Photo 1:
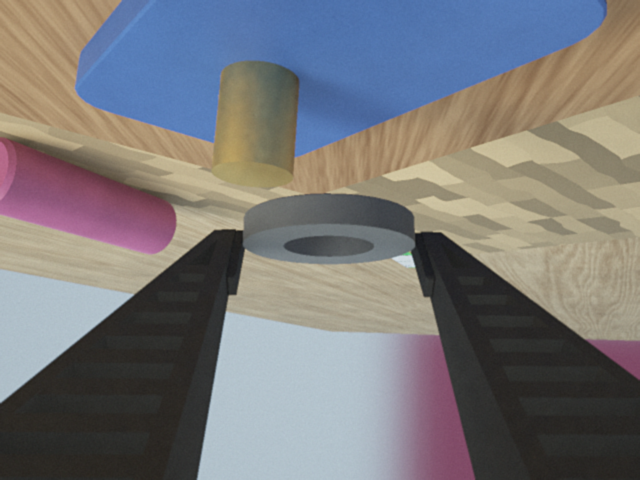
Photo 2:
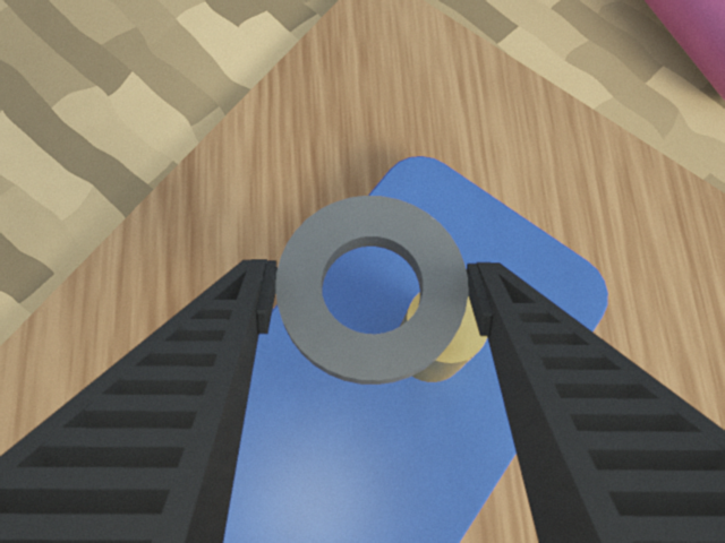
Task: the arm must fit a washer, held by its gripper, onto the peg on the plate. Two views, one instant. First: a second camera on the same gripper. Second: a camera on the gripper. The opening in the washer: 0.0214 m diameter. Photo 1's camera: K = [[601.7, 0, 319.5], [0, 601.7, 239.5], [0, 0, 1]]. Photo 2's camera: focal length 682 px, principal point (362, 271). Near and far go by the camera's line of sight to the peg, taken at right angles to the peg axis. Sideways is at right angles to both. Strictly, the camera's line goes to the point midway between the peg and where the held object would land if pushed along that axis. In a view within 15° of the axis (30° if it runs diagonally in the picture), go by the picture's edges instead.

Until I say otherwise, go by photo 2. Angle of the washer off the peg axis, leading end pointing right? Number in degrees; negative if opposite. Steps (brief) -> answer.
Leading end at (371, 292)
10 mm back along its center line: (372, 279)
If it were straight, that would be at (375, 277)
The difference has a component of 1.3 px left
At about 4.86 px/mm, that's 1.3 / 4.86 = 0.3 mm
Its rear end leans asin(0.3 / 10) = 2° that way, so its leading end points right
Final answer: 2
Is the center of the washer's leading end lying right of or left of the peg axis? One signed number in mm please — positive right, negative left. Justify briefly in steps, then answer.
Leading end at (371, 292), peg at (448, 321)
Gap along the axis ≈ 8.7 mm
Pushed straight on, it lands at (367, 304)
Its miss has a component of 79.9 px left
Scale that way ≈ 4.34 px/mm
Offset = 79.9 / 4.34 = 18.4 mm
Final answer: -18.4
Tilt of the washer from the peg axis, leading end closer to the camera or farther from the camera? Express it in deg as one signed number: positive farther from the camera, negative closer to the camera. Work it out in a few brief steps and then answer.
If it were straight, the washer would be seen about 19° from end-on
It's seen about 16° from end-on
Its rear end leans 19 - 16 = 3° closer to the camera, so its leading end points farther from the camera
Final answer: 3
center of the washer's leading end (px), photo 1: (328, 219)
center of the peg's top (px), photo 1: (252, 175)
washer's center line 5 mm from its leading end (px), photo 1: (328, 239)
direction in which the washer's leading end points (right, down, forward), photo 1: [0.01, -0.97, 0.24]
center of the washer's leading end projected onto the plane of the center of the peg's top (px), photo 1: (330, 184)
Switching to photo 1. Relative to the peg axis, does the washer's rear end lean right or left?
right
